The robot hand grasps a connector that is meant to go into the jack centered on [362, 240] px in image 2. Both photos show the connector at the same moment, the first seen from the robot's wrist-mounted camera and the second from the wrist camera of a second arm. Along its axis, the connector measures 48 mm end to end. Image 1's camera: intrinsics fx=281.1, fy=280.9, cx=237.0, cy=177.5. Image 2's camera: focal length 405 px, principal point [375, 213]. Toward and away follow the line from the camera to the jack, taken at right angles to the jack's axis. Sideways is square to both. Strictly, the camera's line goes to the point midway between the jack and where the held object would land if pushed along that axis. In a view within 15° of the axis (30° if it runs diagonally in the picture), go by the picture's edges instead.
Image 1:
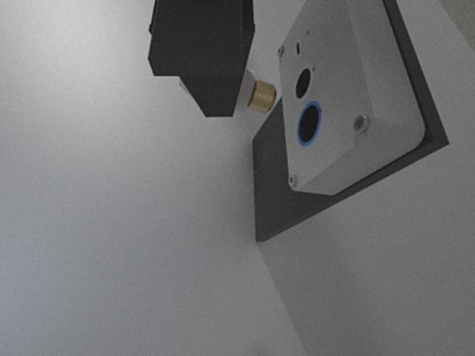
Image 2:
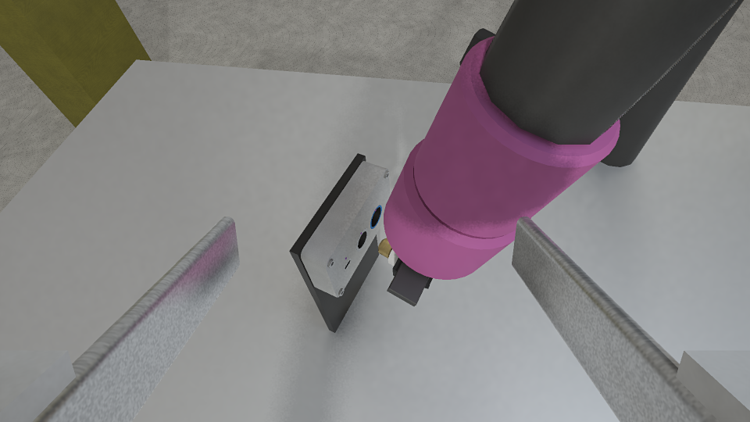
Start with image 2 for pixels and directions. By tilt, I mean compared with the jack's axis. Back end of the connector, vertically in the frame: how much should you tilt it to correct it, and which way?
7°, up
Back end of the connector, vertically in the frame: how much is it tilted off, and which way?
7°, down
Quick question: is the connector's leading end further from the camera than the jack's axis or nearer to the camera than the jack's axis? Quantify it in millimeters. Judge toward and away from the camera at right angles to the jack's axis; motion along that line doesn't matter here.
11.2 mm further
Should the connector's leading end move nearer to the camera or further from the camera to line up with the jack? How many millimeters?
11.2 mm nearer
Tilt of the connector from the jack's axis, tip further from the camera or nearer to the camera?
Further
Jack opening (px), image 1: [302, 83]
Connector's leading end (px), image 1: [272, 100]
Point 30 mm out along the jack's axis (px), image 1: [248, 70]
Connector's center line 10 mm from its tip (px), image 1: [254, 94]
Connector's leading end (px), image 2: [381, 244]
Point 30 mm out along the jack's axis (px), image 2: [394, 253]
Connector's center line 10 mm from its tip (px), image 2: [391, 249]
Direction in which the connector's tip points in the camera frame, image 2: [-0.82, -0.43, 0.37]
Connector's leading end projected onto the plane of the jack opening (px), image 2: [367, 238]
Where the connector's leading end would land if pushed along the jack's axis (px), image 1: [295, 105]
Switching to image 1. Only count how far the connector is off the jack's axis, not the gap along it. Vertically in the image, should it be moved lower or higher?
Higher
